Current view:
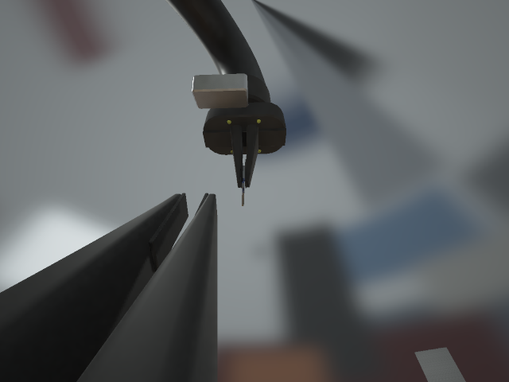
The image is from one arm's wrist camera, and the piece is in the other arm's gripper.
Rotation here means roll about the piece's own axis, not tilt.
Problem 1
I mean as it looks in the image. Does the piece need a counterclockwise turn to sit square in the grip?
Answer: Yes
